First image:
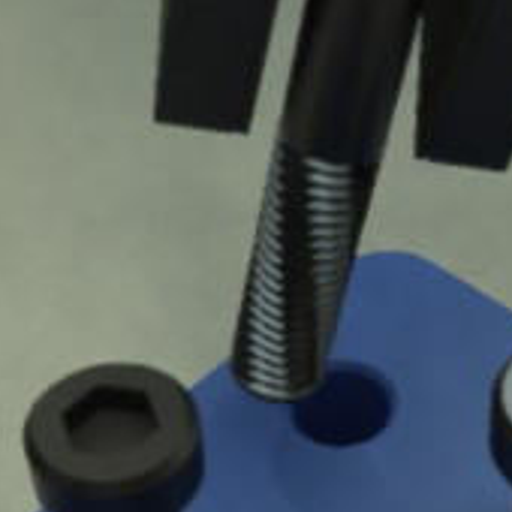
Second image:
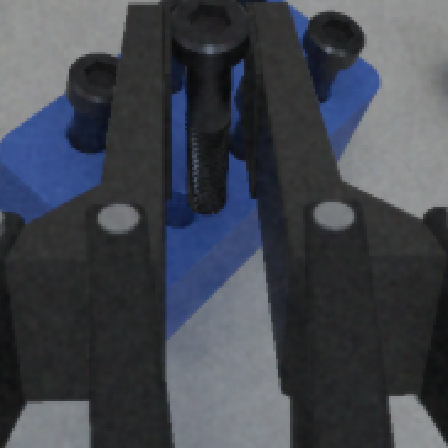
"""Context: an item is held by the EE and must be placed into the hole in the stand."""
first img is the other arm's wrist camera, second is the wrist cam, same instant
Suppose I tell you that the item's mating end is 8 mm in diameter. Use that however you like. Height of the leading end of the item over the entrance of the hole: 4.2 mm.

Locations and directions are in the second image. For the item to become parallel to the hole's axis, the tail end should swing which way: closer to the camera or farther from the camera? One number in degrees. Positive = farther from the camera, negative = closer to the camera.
+4
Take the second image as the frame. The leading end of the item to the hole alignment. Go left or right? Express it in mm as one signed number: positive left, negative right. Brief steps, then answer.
Lower end at (206, 199), hole at (175, 207)
Gap along the axis ≈ 4.2 mm
Pushed straight in, it lands at (202, 210)
Its miss has a component of 25.5 px right
Scale that way ≈ 5.16 px/mm
Offset = 25.5 / 5.16 = 4.9 mm
Final answer: +4.9
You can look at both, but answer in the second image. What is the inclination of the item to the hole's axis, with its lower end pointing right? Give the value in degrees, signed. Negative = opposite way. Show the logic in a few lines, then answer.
Lower end at (206, 199)
30 mm back along its center line: (208, 100)
If it were straight, that would be at (245, 102)
The difference has a component of 35.6 px left
At about 5.95 px/mm, that's 35.6 / 5.95 = 6.0 mm
Its tail end leans asin(6.0 / 30) = 12° that way, so its lower end points right
Final answer: +12
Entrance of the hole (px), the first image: (340, 403)
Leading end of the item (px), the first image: (275, 369)
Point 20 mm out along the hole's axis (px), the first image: (333, 228)
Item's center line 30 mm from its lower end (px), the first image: (343, 86)
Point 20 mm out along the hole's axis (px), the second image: (197, 147)
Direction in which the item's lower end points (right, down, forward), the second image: [0.00, 0.60, 0.80]
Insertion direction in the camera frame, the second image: [-0.21, 0.59, 0.78]
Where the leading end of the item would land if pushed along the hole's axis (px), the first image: (278, 402)
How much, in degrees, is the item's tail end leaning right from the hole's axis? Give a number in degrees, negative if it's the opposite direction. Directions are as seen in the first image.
+12
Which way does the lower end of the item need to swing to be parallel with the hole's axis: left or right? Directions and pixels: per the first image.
Right
